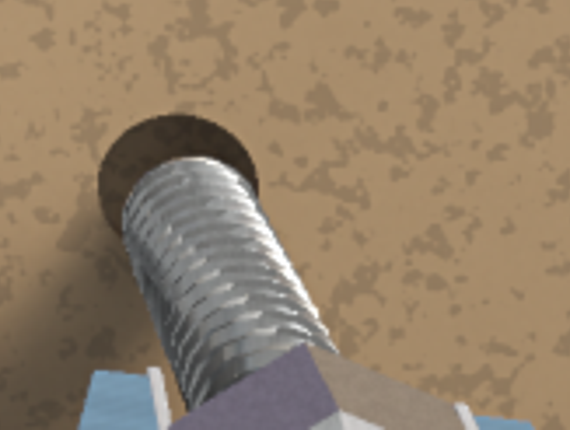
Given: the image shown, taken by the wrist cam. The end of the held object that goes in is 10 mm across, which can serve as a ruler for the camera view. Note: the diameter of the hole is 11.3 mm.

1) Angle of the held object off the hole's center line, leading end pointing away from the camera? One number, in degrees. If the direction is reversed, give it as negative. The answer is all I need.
-2
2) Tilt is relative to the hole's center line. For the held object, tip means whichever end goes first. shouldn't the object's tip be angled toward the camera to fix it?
no
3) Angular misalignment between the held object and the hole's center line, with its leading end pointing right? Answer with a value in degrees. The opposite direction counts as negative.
-6
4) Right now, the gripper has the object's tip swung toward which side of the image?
Left
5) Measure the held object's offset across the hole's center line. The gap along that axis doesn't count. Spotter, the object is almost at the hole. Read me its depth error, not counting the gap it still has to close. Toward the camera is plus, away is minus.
-2.0 mm
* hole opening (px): (177, 188)
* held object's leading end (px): (188, 217)
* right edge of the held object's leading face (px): (254, 200)
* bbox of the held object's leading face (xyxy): [121, 155, 255, 278]
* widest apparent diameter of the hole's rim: 162 px
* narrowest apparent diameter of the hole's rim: 146 px
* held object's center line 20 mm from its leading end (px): (272, 403)
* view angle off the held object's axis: 33°
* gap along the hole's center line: 0.6 mm
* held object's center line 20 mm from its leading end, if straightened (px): (236, 399)
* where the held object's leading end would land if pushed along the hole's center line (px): (187, 212)
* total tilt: 6°
